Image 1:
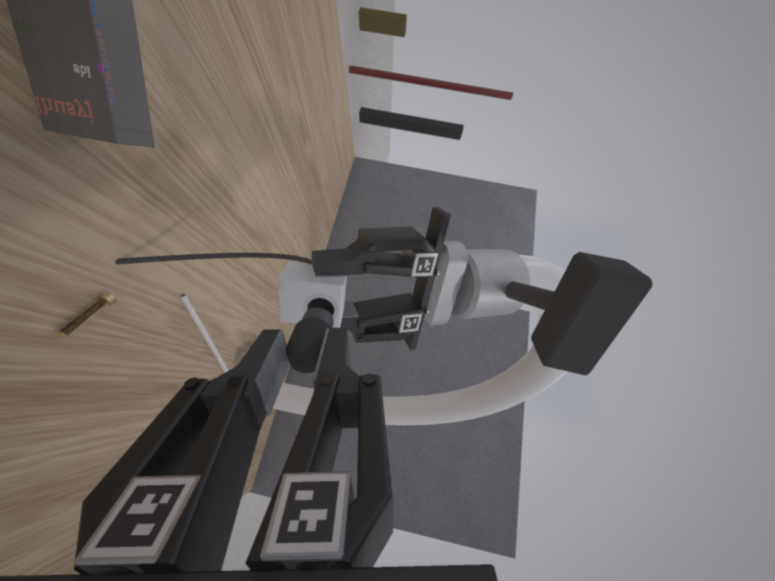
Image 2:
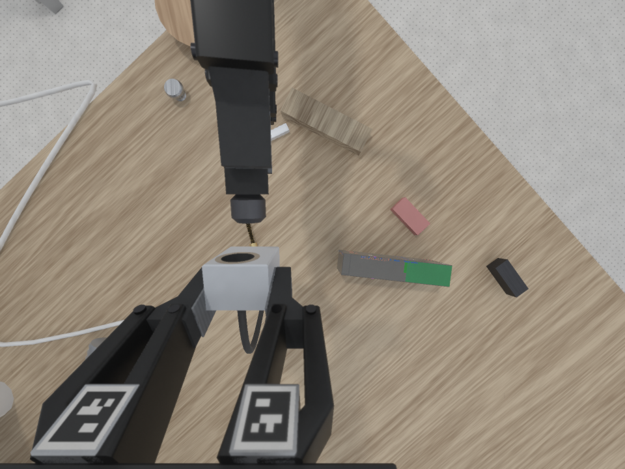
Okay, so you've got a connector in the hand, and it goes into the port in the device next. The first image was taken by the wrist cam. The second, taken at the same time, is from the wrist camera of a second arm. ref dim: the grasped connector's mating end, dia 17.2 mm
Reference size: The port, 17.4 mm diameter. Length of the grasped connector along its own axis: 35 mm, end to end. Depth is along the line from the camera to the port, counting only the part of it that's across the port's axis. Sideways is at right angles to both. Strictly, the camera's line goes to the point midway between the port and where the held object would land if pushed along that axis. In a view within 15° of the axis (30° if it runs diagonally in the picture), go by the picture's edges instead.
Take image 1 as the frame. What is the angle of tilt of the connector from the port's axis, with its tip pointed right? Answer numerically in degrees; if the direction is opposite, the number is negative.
0.0
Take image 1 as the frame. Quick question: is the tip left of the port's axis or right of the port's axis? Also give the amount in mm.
1 mm right
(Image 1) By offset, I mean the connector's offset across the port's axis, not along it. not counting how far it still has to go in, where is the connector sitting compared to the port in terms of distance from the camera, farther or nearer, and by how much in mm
nearer, 8 mm
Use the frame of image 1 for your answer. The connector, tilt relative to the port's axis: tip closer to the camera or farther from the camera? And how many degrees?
0.0 degrees
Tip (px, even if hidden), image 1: x=319, y=317
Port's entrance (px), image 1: x=320, y=309
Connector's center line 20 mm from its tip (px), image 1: x=311, y=341
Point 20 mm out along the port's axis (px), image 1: x=314, y=328
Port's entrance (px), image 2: x=238, y=257
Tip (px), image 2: x=249, y=222
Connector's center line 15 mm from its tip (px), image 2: x=247, y=192
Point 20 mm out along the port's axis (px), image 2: x=235, y=220
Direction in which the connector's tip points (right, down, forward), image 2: [0.00, 0.98, 0.19]
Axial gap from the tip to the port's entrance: 20 mm
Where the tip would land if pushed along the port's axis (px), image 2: x=251, y=258
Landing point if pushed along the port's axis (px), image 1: x=325, y=299
